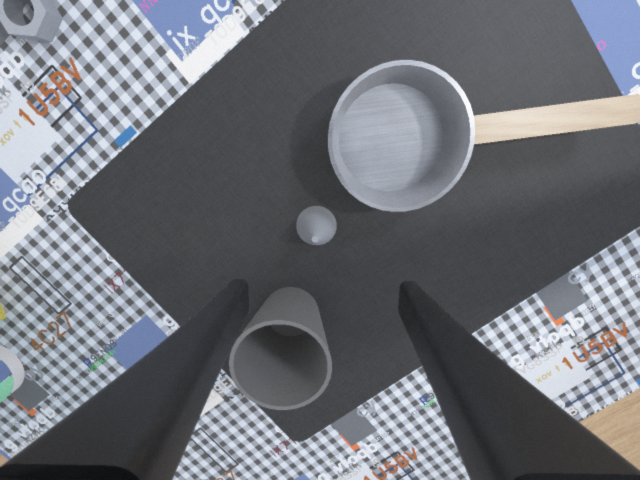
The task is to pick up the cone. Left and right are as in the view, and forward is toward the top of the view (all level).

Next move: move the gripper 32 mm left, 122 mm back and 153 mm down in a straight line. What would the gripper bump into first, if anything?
The cup
